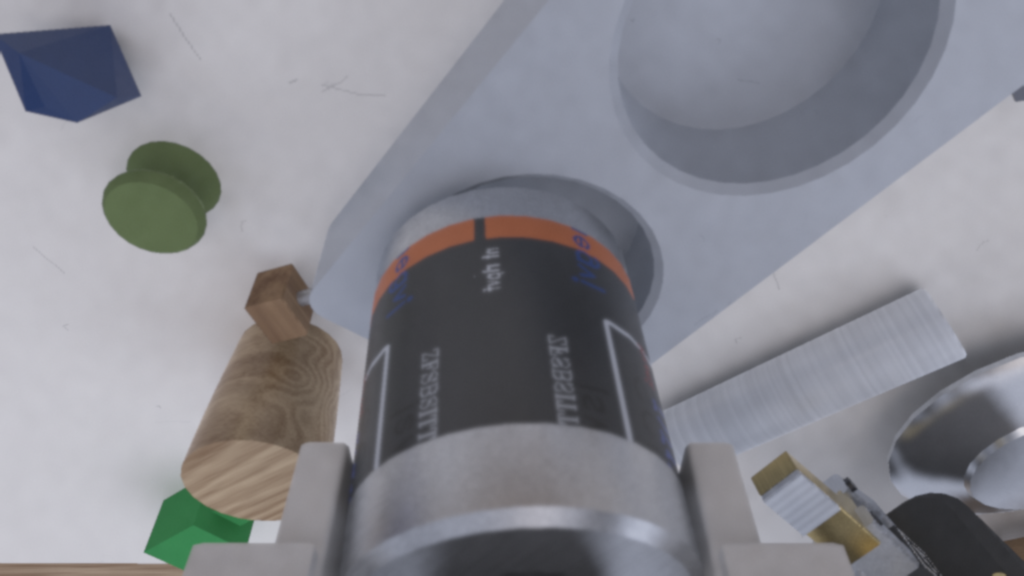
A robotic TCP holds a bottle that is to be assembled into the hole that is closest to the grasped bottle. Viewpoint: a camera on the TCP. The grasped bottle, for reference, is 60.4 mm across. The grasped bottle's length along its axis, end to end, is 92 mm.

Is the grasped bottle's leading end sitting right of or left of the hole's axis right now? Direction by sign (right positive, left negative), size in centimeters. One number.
-0.72
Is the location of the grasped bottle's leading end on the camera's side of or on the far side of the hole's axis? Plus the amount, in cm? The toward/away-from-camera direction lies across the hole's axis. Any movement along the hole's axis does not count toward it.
0.42 cm to the camera's side
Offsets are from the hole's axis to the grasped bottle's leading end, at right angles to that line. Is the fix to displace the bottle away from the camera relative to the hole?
Yes
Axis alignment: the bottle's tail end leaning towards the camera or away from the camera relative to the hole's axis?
Away
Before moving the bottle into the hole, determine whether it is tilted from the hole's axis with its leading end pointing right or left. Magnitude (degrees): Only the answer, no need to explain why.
2° left
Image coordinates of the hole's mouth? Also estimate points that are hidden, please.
(530, 286)
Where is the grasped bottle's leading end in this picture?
(501, 284)
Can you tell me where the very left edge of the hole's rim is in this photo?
(407, 291)
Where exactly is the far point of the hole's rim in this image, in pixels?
(532, 369)
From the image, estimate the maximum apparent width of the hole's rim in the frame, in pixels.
249
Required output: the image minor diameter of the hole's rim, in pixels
187
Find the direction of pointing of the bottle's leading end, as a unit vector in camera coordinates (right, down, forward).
[-0.05, -0.68, 0.73]
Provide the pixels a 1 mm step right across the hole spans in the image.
4.0
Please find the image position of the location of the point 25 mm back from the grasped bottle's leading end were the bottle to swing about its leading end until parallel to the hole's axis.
(503, 359)
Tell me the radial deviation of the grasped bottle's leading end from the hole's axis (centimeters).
0.84
